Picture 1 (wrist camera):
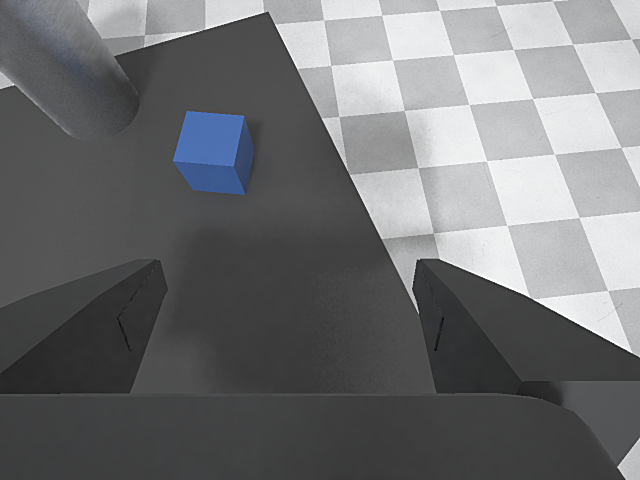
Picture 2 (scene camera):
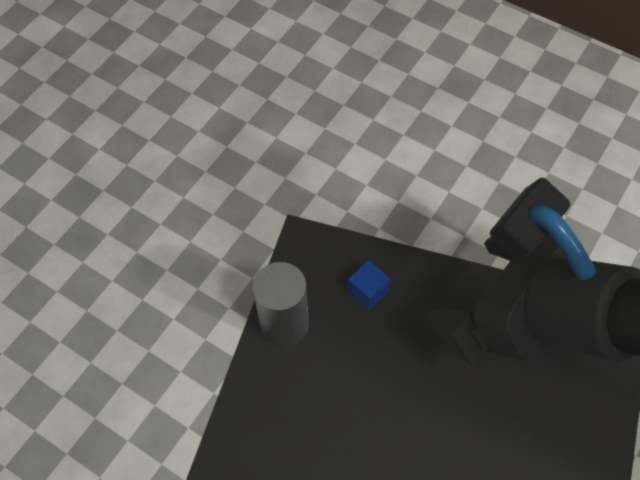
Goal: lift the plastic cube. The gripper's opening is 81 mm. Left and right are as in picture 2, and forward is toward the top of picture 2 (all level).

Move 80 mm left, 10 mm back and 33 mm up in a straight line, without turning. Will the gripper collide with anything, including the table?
No.
